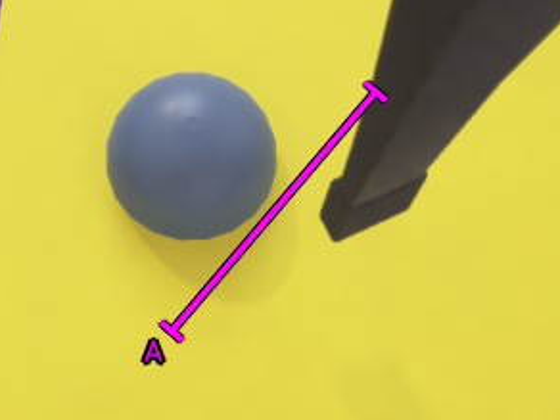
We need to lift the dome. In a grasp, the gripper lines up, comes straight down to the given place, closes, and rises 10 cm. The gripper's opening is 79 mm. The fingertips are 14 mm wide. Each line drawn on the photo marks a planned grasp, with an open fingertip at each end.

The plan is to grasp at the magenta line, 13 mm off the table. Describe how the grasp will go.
The fingers miss it, and close on air.
